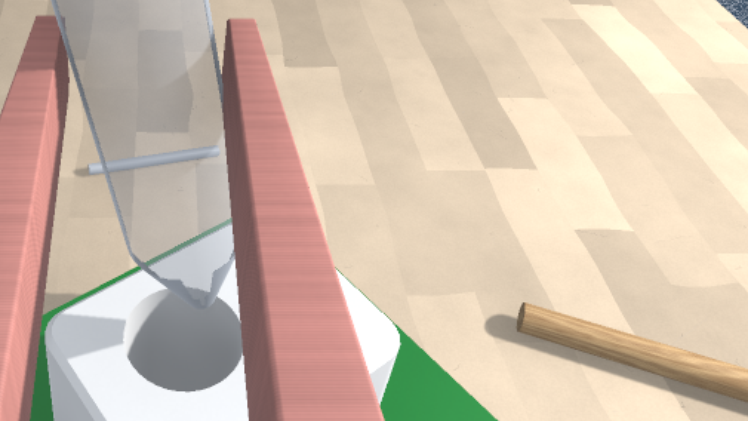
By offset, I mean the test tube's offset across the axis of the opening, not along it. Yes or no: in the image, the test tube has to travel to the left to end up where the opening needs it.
Yes

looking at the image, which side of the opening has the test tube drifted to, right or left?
right

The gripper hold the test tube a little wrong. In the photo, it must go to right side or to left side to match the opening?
Left side

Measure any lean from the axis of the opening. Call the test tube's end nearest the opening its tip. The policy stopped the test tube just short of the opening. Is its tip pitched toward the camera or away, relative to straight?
Its tip is pitched away from the camera.

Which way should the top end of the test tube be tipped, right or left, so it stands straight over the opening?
It should be tipped right.

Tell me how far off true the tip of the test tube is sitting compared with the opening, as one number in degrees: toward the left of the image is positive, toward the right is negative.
-11.3°

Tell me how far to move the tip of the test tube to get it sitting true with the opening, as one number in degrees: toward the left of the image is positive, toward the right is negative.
11.3°

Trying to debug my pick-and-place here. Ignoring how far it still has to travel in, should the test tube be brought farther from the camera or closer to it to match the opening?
Closer

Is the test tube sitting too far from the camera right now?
Yes

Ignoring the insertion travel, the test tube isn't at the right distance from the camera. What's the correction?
Bring it closer to the camera.
